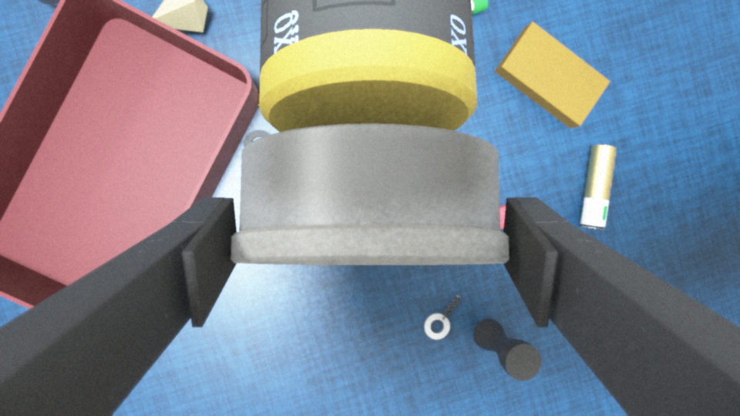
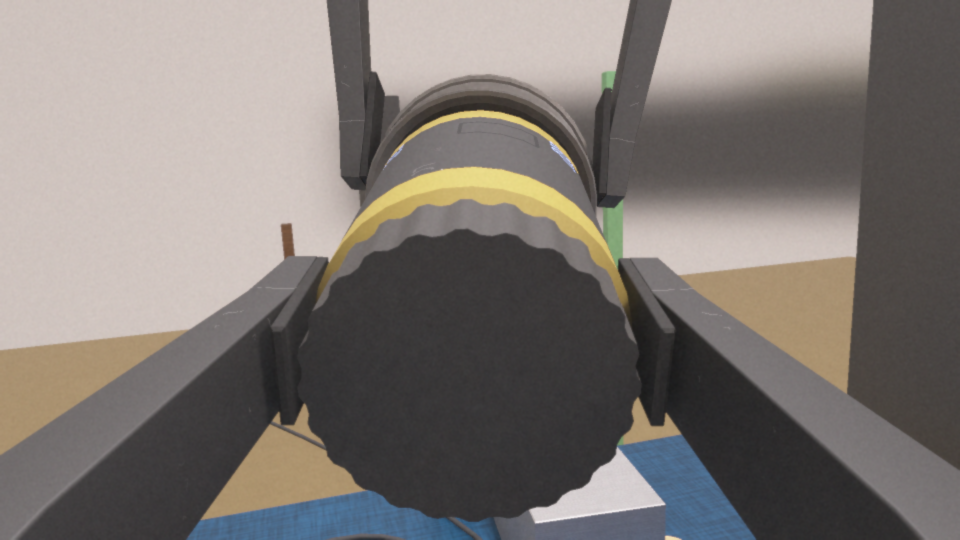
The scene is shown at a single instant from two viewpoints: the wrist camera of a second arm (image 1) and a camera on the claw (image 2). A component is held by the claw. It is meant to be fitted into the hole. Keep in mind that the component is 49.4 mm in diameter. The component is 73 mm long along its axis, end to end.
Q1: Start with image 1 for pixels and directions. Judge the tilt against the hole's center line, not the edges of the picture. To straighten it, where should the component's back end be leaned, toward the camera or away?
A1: It should be leaned toward the camera.
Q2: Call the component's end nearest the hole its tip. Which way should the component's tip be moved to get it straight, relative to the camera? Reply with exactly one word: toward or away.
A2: away
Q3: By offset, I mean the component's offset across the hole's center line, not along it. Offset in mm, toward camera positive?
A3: 1 mm
